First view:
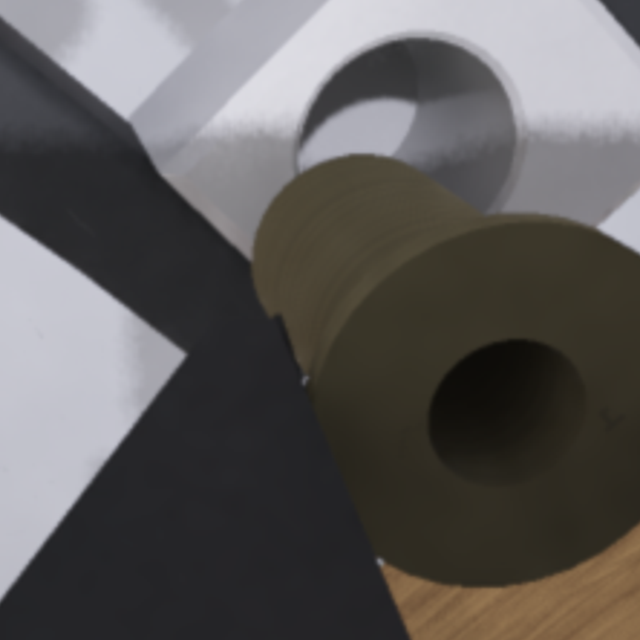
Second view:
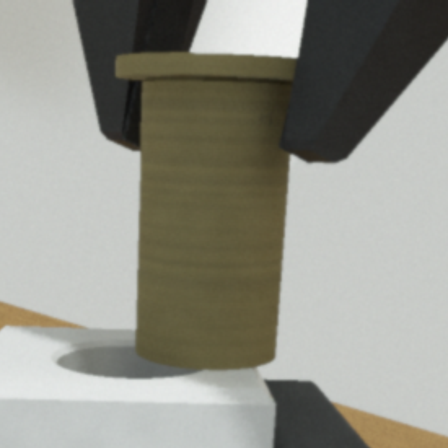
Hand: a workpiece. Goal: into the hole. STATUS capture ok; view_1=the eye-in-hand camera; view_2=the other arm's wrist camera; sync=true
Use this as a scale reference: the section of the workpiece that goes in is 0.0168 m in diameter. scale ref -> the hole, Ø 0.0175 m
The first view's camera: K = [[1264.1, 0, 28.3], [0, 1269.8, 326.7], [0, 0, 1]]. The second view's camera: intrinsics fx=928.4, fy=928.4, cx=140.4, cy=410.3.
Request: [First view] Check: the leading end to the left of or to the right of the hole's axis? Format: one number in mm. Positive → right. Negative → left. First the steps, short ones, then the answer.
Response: Leading end at [353, 255], hole at [409, 150]
Gap along the axis ≈ 0.1 mm
Pushed straight in, it lands at [353, 254]
Its miss has a component of 46.7 px left
Scale that way ≈ 12.28 px/mm
Offset = 46.7 / 12.28 = 3.8 mm
Answer: -3.8
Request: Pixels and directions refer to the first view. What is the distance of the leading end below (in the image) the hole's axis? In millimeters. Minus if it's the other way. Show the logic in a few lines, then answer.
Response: Leading end at [353, 255], hole at [409, 150]
Gap along the axis ≈ 0.1 mm
Pushed straight in, it lands at [353, 254]
Its miss has a component of 104.2 px toward the bottom of the picture
Scale that way ≈ 12.18 px/mm
Offset = 104.2 / 12.18 = 8.6 mm
Answer: 8.6
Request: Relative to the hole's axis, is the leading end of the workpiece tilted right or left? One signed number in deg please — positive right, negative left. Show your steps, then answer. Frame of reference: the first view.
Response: Leading end at [353, 255]
30 mm back along its center line: [489, 395]
If it were straight, that would be at [489, 395]
The difference has a component of 0.0 px right
At about 16.68 px/mm, that's 0.0 / 16.68 = 0.0 mm
Its back end leans asin(0.0 / 30) = 0° that way
Answer: 0
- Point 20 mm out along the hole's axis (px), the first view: [505, 212]
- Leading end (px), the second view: [205, 352]
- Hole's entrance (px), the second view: [131, 357]
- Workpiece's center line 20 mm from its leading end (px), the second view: [213, 180]
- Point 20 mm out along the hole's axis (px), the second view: [136, 181]
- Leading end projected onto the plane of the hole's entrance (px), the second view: [205, 353]
